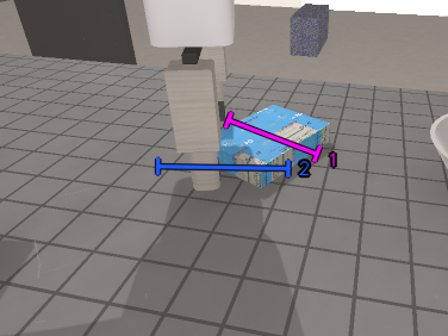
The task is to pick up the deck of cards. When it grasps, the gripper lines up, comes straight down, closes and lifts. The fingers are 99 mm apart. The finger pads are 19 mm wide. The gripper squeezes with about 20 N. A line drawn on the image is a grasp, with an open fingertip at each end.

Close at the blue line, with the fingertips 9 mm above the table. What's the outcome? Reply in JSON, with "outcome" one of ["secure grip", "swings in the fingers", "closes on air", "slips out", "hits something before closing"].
{"outcome": "slips out"}
